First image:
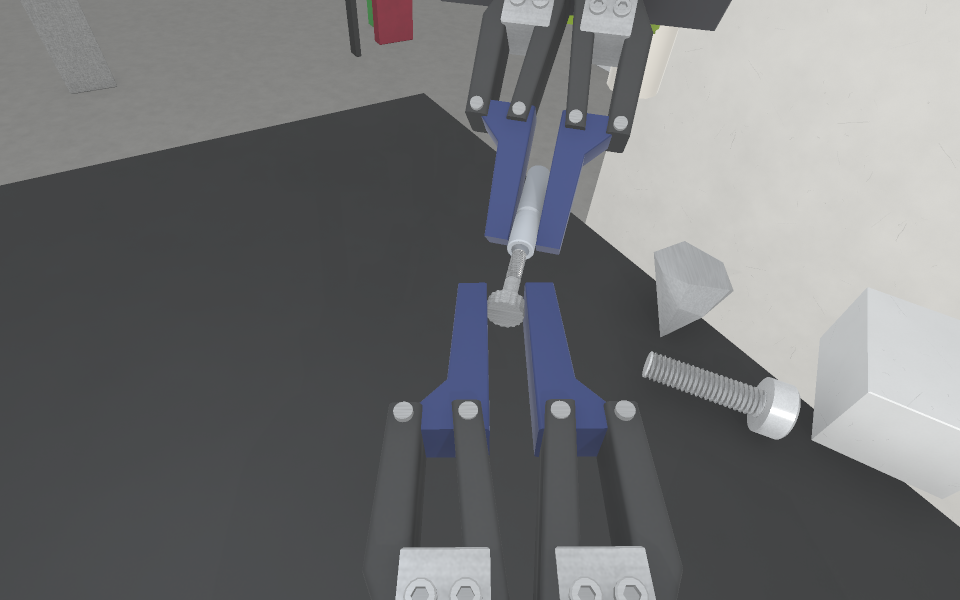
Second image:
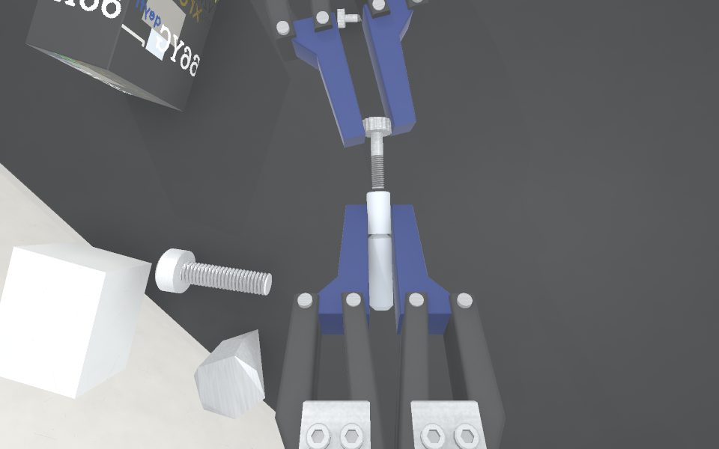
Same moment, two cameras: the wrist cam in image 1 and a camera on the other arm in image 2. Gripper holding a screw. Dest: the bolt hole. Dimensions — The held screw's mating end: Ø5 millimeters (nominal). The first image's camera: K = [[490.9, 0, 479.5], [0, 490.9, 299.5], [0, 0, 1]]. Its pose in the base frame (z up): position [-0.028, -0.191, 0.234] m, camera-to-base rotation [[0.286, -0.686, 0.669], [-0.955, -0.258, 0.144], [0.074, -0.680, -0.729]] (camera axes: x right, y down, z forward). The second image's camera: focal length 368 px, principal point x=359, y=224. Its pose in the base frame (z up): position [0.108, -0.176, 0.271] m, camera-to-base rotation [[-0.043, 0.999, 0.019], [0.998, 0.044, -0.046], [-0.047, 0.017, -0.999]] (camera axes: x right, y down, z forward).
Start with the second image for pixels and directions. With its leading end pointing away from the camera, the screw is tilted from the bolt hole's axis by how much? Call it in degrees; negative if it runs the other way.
0.0
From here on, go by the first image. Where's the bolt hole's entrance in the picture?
x=520, y=250
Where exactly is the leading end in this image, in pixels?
x=519, y=254
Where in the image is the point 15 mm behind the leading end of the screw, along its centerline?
x=511, y=286
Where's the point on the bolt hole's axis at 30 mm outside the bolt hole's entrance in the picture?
x=503, y=318
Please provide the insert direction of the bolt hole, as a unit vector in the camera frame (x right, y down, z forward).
[0.22, -0.74, 0.64]
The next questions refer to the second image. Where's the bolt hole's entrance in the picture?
x=378, y=192
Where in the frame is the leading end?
x=378, y=188
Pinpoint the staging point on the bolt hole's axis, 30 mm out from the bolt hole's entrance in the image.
x=376, y=117
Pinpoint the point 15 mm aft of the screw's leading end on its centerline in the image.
x=377, y=151
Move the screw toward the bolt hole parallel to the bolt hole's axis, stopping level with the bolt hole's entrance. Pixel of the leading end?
x=378, y=192
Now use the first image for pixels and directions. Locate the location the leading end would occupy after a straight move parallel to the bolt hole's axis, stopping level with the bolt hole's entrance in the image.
x=520, y=250
